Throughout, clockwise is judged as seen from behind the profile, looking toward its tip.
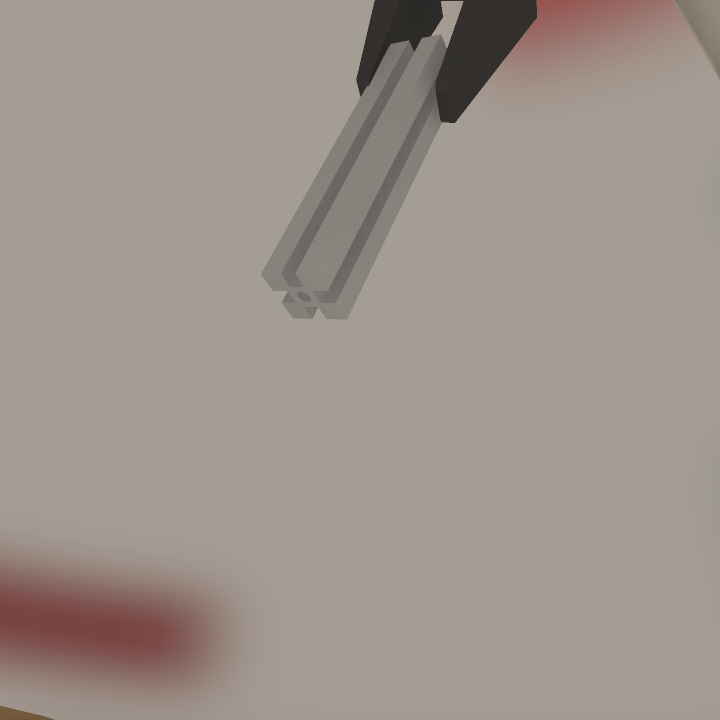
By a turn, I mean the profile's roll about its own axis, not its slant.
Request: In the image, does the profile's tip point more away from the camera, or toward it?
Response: Toward
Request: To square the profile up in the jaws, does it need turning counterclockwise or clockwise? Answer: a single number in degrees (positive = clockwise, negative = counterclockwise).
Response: -13.5
